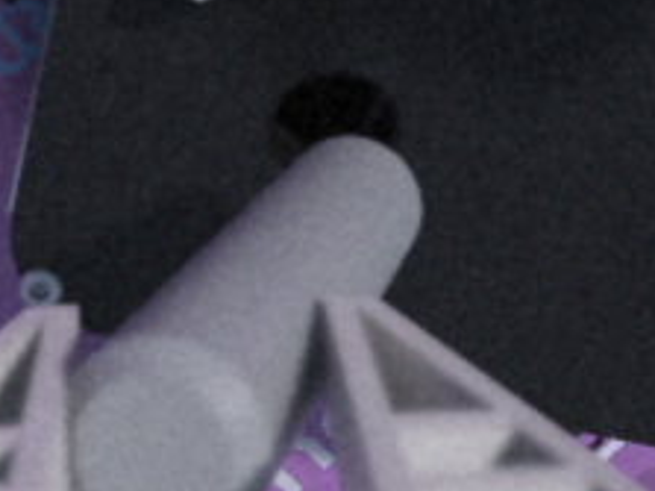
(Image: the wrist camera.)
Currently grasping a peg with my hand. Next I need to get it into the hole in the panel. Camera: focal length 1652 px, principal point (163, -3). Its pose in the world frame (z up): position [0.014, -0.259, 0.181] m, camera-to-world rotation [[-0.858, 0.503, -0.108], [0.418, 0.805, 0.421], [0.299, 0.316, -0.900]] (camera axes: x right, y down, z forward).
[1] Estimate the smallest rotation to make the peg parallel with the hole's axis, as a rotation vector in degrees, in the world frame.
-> [-15, -11, 1]

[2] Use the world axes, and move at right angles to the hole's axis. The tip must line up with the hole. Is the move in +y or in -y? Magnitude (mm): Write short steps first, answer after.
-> Move right ≈ -0.3 mm, along [-0.95, 0.15, 0.27]
Move away from the camera ≈ 1.7 mm, along [0.19, 0.97, 0.15]
y: -0.3 × 0.15 + 1.7 × 0.97 = 1.6 mm
Answer: +y, 1.6 mm

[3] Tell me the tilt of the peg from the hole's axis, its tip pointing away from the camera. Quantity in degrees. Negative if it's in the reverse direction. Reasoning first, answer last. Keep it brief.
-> Tip at (354, 201)
50 mm back along its center line: (243, 342)
If it were straight, that would be at (424, 442)
The difference has a component of 126.3 px toward the camera
At about 11.27 px/mm, that's 126.3 / 11.27 = 11.2 mm
Its back end leans asin(11.2 / 50) = 13° that way, so its tip points away from the camera
Answer: 13

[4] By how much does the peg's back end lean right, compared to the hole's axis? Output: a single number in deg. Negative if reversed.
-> -14

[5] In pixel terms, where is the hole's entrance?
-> (333, 135)

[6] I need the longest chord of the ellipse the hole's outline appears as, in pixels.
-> 124 px

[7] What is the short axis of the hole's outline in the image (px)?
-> 116 px

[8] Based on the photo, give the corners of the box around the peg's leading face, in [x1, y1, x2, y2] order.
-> [304, 151, 404, 251]

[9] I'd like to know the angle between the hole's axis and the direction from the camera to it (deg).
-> 21 deg

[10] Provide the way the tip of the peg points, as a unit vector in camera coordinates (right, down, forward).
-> [0.29, -0.11, 0.95]

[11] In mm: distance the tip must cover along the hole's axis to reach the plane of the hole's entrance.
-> 25.4 mm

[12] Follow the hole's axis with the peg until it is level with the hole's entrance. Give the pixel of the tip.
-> (331, 122)
